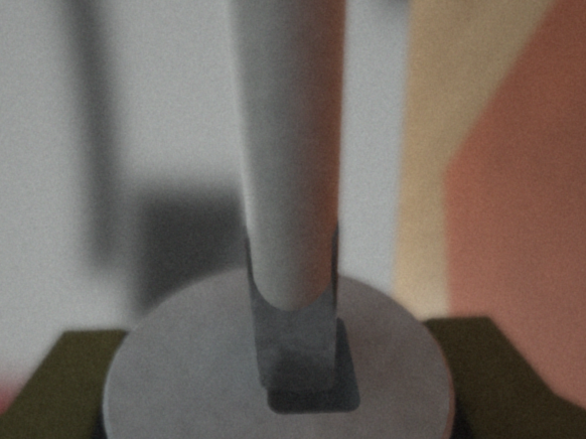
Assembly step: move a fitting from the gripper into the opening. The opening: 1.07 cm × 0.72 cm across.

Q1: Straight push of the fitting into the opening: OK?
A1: No. Roll the fitting 5° counterclockwise, as seen from its rear end. Move the fitting 1.0 mm right and 1.0 mm toward the camera. Then slide it straight in.
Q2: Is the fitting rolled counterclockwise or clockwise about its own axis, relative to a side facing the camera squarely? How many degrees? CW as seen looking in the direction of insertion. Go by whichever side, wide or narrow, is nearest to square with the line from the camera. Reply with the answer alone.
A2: clockwise, 3°
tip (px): (297, 348)
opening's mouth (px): (309, 359)
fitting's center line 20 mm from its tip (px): (289, 112)
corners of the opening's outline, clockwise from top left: (266, 318), (342, 315), (363, 411), (267, 414)
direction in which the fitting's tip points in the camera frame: [0.06, 0.78, 0.62]
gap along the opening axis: 0.2 mm
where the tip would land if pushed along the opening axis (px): (297, 350)
